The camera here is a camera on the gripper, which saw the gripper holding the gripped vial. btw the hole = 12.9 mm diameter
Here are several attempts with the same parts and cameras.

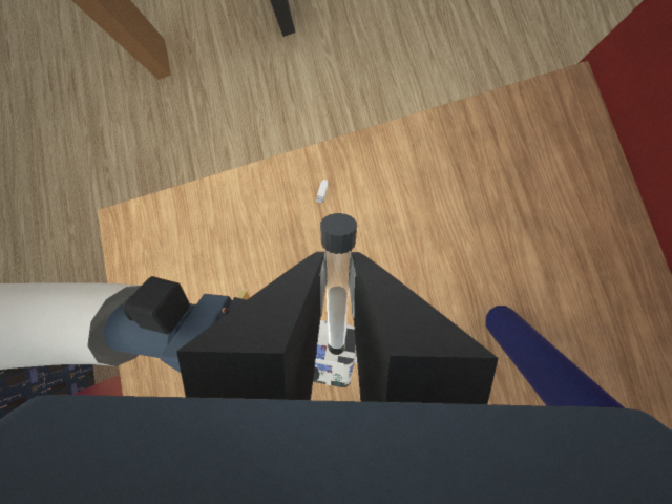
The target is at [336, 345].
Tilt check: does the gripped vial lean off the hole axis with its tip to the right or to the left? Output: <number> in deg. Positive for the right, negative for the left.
0
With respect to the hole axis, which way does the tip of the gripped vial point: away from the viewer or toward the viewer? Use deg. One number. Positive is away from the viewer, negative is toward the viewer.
0
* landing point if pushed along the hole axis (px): [336, 345]
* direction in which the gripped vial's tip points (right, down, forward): [-0.01, 0.71, 0.70]
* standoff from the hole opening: 8 mm

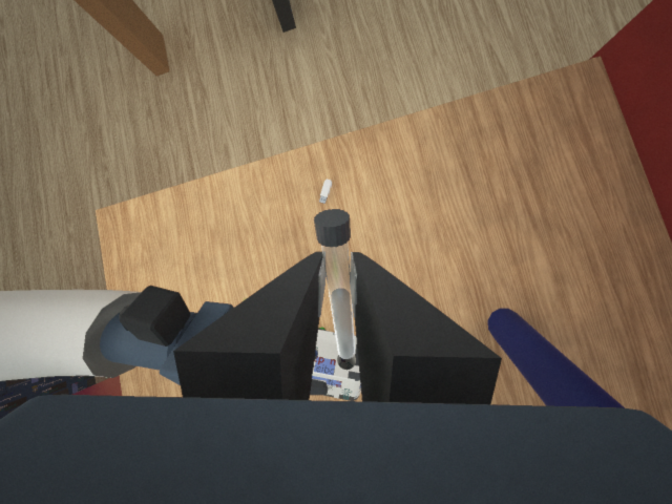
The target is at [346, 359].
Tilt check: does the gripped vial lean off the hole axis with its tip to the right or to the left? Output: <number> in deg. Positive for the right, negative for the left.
6
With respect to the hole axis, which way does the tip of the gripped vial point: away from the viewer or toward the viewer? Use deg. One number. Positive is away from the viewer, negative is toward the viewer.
-6
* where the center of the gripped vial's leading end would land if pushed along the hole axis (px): [346, 355]
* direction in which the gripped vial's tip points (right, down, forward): [0.09, 0.78, 0.62]
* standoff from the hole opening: 6 mm

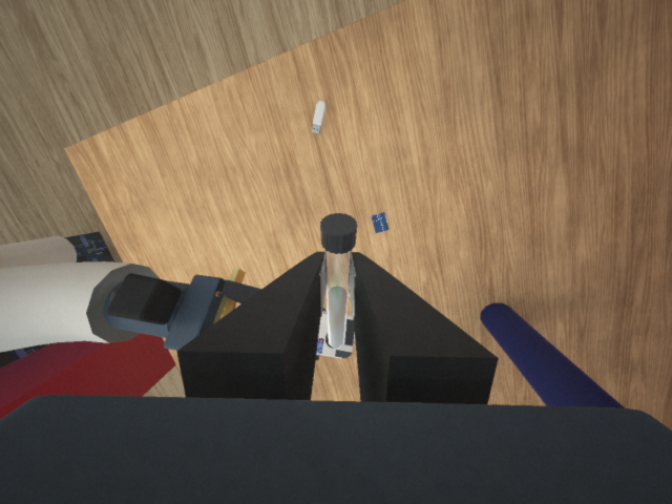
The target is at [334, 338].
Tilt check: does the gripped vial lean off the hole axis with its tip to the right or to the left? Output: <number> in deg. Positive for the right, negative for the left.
-2
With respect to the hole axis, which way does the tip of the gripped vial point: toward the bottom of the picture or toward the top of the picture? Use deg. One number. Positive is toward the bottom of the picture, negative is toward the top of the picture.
21
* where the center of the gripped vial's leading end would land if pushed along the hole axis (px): [336, 341]
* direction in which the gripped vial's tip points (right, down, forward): [-0.01, 0.71, 0.70]
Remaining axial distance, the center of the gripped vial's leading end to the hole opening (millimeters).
Unclear when looking along the axis: about 0 to 14 mm. A look from the side would help.

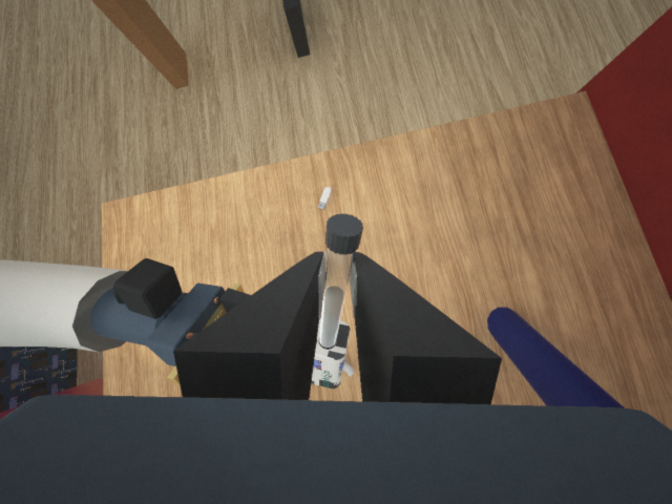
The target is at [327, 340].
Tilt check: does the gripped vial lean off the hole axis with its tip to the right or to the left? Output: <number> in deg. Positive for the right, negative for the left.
-2
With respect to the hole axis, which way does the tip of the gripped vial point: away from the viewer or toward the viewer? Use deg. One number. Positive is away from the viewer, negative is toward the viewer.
4
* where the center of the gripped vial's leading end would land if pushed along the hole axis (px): [327, 340]
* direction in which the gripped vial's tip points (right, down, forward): [-0.09, 0.70, 0.71]
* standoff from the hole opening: 1 mm

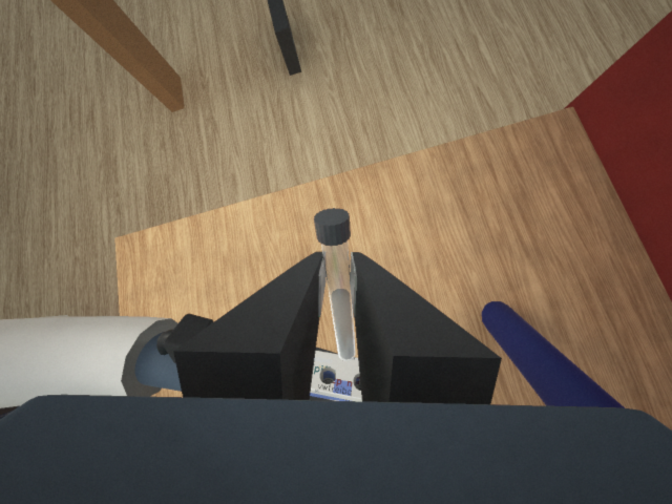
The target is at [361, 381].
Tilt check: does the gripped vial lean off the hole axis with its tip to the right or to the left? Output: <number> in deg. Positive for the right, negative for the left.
6
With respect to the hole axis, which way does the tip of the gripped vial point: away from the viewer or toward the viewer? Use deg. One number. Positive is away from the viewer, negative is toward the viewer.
-2
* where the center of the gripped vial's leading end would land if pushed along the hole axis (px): [345, 377]
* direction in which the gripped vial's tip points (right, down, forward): [0.09, 0.79, 0.60]
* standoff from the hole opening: 38 mm

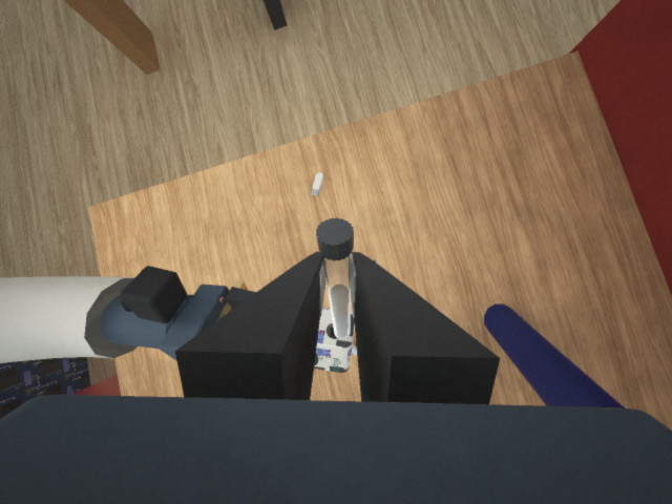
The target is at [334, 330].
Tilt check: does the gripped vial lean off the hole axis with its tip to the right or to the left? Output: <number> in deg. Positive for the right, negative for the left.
3
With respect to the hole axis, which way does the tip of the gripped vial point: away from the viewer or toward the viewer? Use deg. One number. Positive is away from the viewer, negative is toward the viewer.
5
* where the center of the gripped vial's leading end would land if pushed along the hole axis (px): [342, 332]
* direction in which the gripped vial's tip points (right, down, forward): [0.05, 0.64, 0.77]
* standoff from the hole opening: 2 mm
